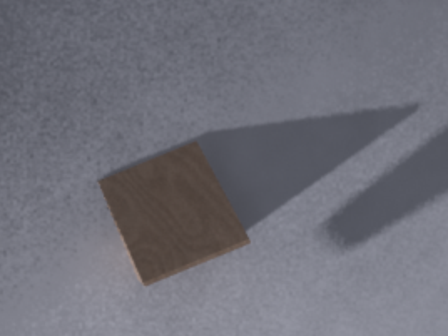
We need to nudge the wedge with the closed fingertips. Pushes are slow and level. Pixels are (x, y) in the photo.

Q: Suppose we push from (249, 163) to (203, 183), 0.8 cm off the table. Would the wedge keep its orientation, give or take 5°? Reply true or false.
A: false
